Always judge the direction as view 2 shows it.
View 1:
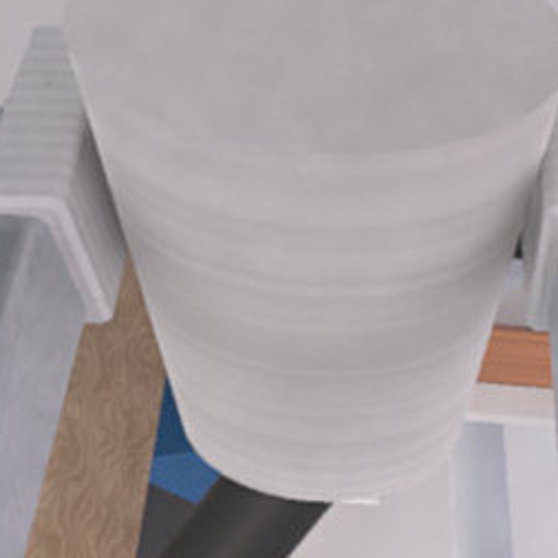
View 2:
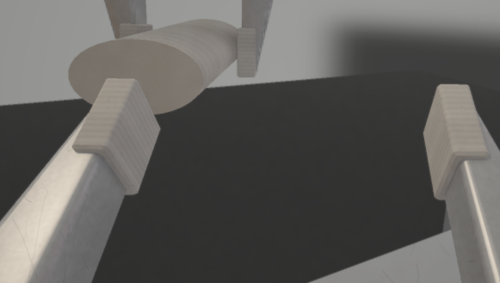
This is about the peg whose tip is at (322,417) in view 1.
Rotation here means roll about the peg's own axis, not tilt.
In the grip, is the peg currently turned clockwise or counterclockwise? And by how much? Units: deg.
counterclockwise, 2°

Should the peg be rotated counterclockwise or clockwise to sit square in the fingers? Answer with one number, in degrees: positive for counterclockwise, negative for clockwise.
-2
